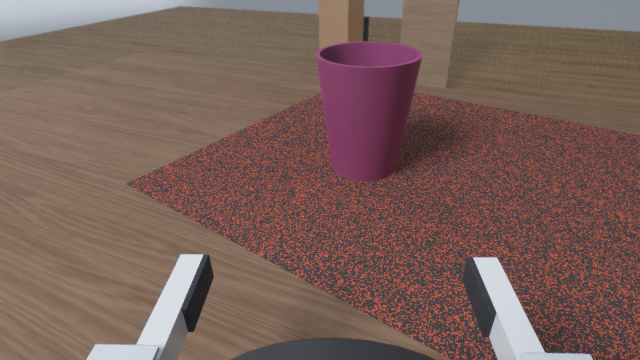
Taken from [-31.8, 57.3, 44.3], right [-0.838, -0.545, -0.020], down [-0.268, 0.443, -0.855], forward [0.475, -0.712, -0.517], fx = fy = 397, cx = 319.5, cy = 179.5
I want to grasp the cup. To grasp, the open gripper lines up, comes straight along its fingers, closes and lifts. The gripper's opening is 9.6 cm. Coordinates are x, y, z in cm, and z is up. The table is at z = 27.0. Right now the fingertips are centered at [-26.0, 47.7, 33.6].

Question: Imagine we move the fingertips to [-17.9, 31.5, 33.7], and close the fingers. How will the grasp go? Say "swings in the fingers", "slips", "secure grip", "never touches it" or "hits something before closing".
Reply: slips

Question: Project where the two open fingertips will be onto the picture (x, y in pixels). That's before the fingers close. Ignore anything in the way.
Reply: [292, 101] and [418, 100]
